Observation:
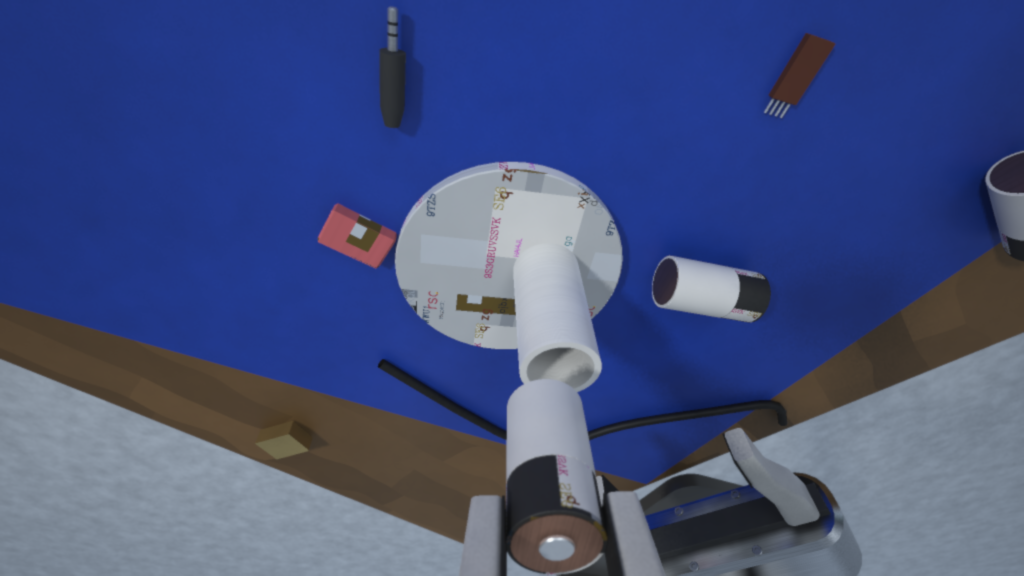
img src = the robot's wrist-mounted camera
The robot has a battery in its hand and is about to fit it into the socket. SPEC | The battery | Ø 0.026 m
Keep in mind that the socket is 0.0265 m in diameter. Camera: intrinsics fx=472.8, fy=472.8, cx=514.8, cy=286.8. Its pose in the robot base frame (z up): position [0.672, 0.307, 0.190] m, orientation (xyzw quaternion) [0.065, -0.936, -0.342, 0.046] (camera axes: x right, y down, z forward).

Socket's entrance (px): (560, 370)
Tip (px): (544, 407)
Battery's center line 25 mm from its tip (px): (549, 465)
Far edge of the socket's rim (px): (562, 391)
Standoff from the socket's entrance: 21.0 mm
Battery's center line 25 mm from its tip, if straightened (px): (551, 476)
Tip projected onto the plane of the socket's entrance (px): (539, 361)
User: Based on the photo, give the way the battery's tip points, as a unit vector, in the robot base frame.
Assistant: [-0.06, 0.20, -0.98]
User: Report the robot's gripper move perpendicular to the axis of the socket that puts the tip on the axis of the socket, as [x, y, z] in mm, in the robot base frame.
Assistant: [-9.1, 4.3, 0.0]
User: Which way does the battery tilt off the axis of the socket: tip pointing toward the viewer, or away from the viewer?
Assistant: Away
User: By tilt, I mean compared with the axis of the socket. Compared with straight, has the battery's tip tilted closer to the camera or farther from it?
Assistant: Farther from the camera.
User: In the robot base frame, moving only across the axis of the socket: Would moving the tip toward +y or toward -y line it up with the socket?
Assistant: +y
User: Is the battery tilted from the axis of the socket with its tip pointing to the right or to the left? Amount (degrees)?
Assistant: 0°
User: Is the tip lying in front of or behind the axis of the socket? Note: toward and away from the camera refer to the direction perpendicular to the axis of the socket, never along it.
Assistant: In front
